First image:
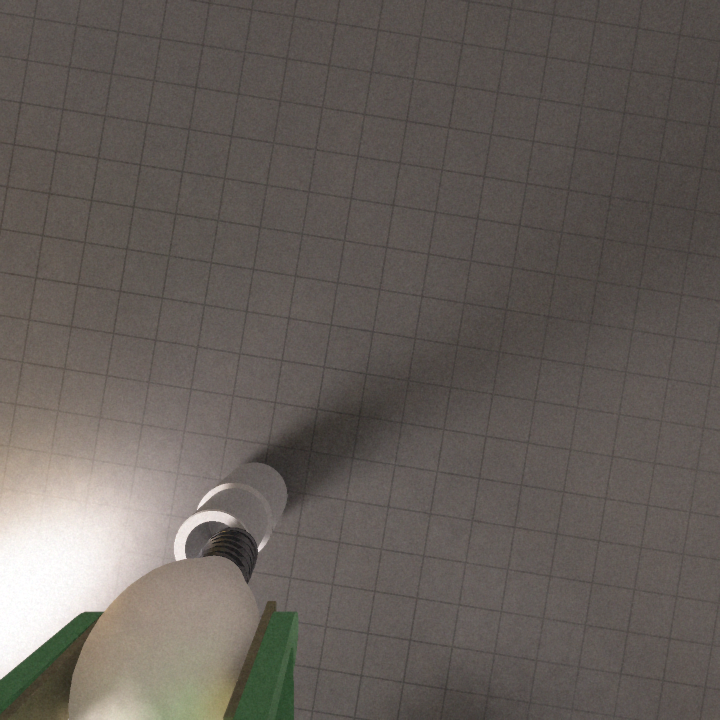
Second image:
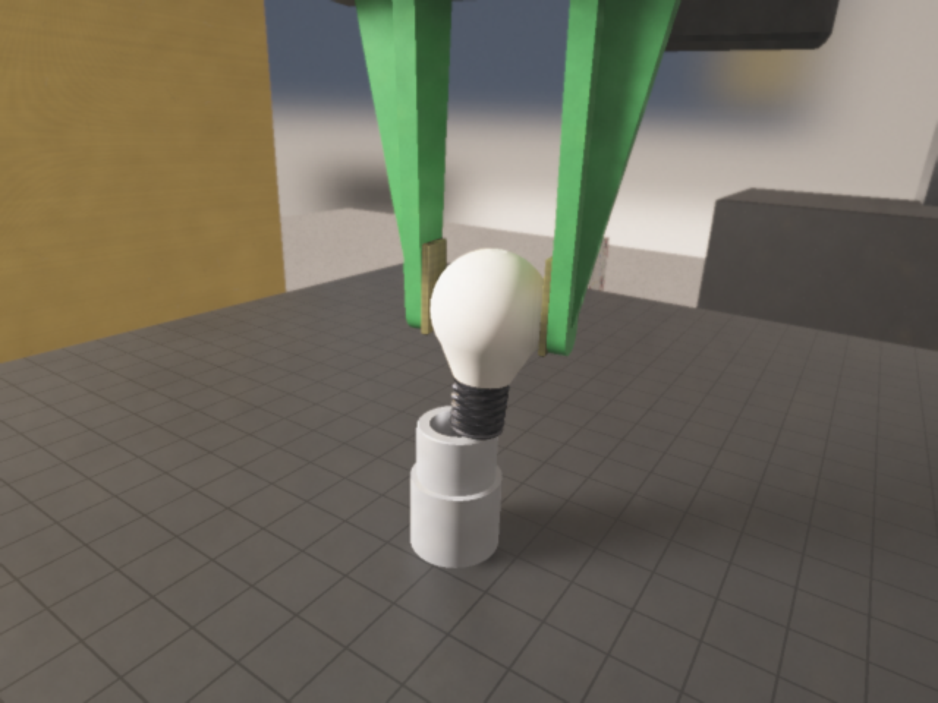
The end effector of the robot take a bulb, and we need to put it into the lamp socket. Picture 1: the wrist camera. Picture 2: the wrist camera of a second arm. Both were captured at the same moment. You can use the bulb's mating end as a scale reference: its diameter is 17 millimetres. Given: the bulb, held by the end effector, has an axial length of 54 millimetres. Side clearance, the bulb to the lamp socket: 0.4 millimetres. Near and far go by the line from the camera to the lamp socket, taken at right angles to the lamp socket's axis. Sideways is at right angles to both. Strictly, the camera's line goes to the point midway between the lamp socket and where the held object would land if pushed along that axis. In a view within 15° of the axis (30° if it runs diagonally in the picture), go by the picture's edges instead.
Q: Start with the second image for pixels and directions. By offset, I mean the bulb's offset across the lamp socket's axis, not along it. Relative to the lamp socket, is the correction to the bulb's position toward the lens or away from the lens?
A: Away from the lens
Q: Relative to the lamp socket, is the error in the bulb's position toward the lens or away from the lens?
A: Toward the lens
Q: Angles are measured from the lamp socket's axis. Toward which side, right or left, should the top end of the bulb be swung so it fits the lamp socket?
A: left
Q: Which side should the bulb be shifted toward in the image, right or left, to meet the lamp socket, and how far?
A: Left, 5.6 mm
